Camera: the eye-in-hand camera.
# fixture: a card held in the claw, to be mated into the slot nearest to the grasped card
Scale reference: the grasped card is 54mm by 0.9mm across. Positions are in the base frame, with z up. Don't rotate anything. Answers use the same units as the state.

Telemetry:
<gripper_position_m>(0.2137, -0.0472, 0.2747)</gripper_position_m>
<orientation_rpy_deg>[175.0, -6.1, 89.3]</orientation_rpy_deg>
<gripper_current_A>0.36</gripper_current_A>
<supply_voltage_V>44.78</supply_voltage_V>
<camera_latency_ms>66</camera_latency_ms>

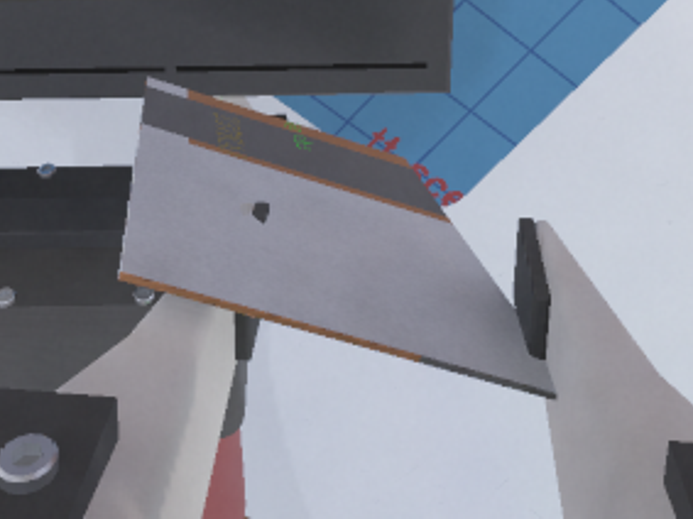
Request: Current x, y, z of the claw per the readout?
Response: (0.2137, -0.0472, 0.2747)
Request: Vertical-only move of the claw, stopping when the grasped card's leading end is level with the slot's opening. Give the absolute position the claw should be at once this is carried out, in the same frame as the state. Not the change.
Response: (0.2137, -0.0472, 0.2550)
